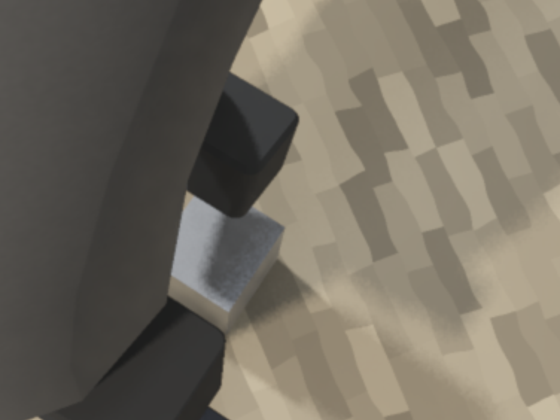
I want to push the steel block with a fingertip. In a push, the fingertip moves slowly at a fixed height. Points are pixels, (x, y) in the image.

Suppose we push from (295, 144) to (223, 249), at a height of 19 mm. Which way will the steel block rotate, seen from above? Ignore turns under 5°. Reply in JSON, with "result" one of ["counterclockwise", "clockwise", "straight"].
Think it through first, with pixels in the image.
In the image, it goes mostly down.
The center of mass is at (216, 259).
The push's line passes through the center of mass.
Pushing down, through the center of mass, slides it with almost no turn.
Answer: {"result": "straight"}
